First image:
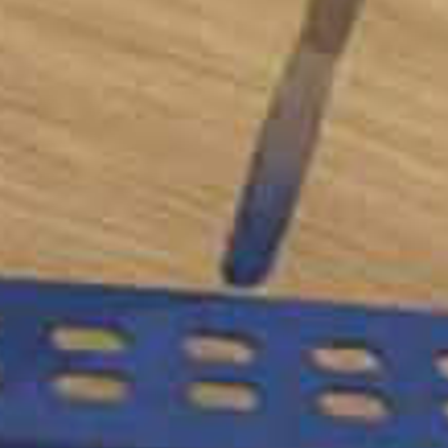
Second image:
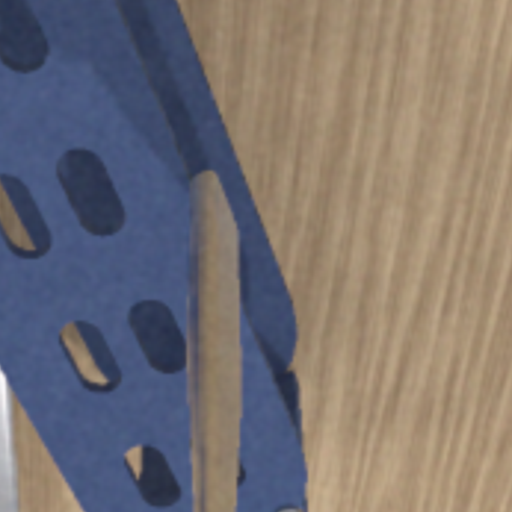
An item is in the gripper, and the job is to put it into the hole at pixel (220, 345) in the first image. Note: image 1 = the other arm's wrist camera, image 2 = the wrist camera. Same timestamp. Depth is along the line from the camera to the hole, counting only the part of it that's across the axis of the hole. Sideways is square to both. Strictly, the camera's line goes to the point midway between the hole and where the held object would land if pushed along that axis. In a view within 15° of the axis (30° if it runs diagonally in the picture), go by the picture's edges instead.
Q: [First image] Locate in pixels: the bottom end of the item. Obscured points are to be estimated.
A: [240, 283]
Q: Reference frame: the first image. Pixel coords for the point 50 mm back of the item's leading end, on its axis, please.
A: [308, 72]
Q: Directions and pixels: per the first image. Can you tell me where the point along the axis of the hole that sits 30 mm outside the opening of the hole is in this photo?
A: [260, 226]
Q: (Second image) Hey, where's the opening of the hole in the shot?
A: [91, 193]
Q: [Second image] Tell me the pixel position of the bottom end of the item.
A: [213, 191]
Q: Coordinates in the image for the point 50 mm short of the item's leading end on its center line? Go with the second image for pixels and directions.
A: [214, 464]
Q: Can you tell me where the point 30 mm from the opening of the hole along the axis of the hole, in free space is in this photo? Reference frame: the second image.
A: [74, 342]
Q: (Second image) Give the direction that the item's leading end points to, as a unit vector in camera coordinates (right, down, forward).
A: [0.00, -0.73, 0.69]
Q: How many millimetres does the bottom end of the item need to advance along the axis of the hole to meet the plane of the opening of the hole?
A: 0 mm
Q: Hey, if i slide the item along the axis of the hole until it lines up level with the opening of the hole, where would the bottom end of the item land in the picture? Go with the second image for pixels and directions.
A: [213, 190]
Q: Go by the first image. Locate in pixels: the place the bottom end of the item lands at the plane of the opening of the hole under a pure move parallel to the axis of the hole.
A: [240, 284]
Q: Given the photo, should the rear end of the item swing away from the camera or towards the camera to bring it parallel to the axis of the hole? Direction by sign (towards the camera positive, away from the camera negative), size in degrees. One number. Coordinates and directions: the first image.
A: 0
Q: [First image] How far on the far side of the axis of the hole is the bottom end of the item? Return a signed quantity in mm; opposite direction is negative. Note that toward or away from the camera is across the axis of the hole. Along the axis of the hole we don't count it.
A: 15
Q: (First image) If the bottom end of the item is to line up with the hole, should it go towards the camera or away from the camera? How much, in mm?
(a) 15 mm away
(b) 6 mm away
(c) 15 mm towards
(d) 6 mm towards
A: c
